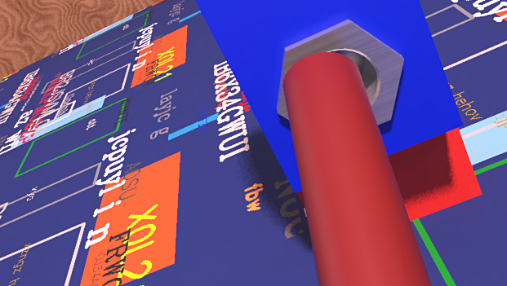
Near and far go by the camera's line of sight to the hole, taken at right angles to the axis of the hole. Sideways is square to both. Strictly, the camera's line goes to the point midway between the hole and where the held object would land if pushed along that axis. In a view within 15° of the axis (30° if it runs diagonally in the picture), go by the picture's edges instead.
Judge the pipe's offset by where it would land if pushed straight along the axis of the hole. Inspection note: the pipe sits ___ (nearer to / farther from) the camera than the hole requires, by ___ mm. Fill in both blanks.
Nearer to, 8.1 mm

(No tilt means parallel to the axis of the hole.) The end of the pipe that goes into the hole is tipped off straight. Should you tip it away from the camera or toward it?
away

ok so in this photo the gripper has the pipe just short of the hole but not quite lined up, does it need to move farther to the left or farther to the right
farther to the right

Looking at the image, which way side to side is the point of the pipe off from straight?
Right
